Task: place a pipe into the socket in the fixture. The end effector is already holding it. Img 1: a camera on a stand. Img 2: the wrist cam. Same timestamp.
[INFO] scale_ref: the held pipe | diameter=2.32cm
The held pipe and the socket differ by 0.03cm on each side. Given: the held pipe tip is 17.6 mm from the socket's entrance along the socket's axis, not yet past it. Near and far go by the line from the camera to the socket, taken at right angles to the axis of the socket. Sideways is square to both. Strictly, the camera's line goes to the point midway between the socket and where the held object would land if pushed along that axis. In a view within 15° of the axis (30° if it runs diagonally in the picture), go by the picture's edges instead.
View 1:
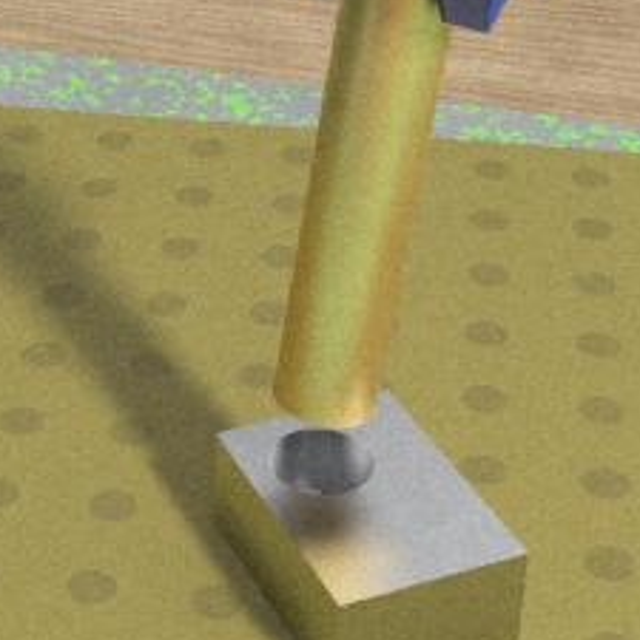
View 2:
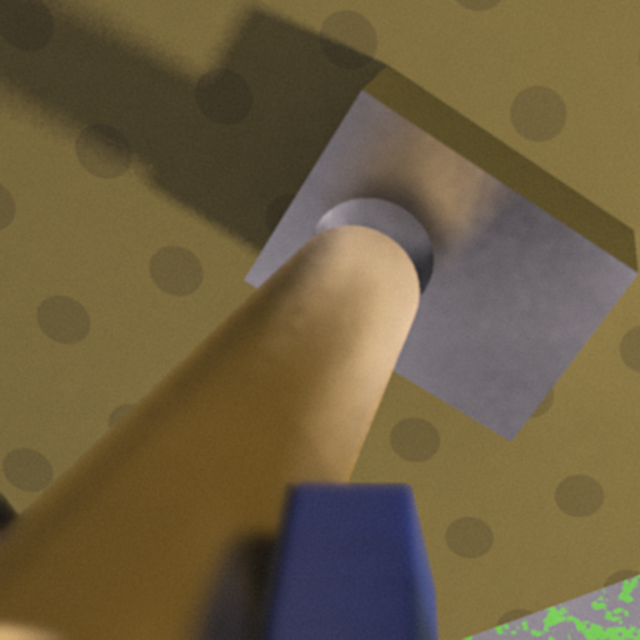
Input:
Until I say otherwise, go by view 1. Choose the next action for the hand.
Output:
Swing the pipe's rear end 6° to the left and 6° nearer to the camera, pivoting on its tip. Then guide it straight in.
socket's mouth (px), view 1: (321,461)
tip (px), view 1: (324,398)
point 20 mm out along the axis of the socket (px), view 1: (324,390)
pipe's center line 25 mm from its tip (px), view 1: (342,302)
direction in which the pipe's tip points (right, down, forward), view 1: [-0.08, 0.90, 0.42]
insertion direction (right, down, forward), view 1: [0.04, 0.87, 0.49]
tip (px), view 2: (353,290)
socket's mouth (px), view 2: (371,257)
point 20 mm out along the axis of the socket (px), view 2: (350,296)
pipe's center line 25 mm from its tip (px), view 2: (328,327)
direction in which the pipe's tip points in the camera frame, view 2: [-0.06, -0.24, 0.97]
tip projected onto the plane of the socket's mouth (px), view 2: (371,257)
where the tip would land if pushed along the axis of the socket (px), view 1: (321,460)
